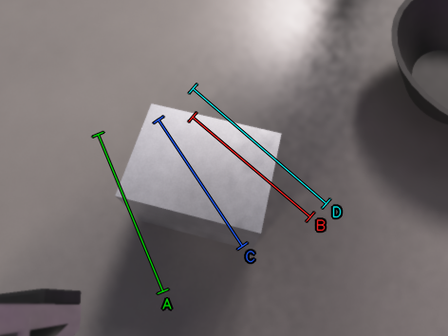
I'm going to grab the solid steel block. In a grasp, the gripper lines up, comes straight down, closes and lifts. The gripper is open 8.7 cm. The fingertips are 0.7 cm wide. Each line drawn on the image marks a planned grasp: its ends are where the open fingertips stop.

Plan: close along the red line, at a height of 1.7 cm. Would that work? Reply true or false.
false
